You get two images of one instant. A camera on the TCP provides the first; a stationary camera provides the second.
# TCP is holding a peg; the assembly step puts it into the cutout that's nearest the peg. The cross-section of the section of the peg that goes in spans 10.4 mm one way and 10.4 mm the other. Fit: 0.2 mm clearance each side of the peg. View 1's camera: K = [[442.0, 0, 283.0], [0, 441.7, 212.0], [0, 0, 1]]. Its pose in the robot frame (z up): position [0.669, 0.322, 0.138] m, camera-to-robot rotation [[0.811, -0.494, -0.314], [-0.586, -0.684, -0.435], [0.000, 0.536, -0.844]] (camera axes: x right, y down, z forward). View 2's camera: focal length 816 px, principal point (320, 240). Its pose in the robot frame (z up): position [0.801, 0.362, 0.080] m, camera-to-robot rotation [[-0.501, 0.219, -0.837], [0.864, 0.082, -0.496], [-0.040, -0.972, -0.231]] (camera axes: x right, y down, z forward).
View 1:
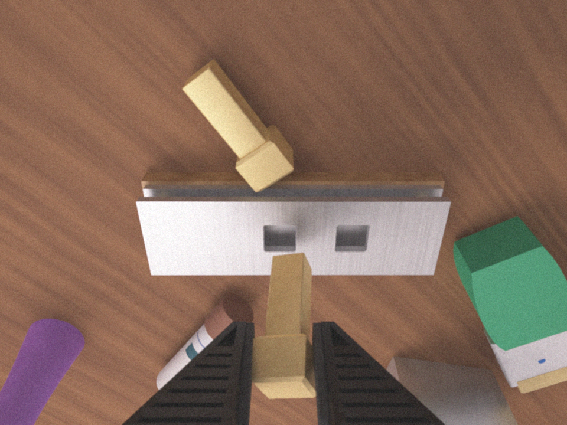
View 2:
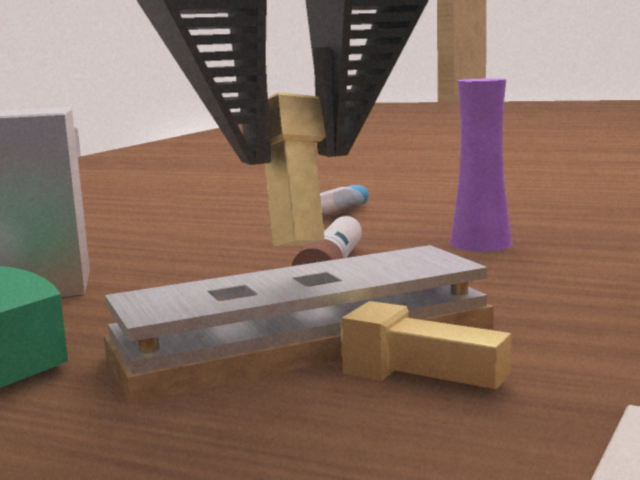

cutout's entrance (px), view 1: (279, 239)
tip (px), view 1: (292, 262)
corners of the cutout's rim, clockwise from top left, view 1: (263, 225), (296, 225), (295, 251), (264, 251)
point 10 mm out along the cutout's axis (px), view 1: (279, 257)
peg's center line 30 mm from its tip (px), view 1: (286, 355)
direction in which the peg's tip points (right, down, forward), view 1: [0.07, -0.77, 0.63]
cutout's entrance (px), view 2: (316, 278)
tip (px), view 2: (298, 243)
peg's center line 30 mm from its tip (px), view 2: (287, 134)
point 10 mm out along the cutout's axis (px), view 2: (315, 243)
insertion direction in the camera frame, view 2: [0.04, 0.97, 0.23]
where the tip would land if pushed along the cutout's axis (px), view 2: (300, 279)
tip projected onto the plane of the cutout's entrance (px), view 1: (291, 243)
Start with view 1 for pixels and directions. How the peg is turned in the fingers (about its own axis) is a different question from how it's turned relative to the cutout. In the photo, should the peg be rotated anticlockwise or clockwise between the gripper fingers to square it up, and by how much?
It should be rotated 16.6° clockwise between the fingers.
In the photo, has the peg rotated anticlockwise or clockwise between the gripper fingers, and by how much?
It has rotated 16.6° anticlockwise between the fingers.
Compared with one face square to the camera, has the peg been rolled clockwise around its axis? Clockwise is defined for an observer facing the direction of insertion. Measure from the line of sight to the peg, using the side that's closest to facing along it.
no
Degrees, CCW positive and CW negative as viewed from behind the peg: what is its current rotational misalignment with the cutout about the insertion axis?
16.0°
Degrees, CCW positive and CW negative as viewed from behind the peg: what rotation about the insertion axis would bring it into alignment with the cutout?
-16.0°
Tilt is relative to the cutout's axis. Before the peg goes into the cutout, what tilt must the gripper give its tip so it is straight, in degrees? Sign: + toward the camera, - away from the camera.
-18.4°
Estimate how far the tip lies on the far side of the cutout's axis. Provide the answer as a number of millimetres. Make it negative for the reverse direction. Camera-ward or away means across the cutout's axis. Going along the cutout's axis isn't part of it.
2
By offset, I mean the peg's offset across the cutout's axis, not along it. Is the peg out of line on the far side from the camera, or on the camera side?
On the far side from the camera, 2 mm.
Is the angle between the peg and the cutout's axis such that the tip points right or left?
right
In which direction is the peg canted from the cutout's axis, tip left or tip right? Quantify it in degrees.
right, 4.0°
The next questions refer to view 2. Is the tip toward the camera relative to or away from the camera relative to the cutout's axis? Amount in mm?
0 mm
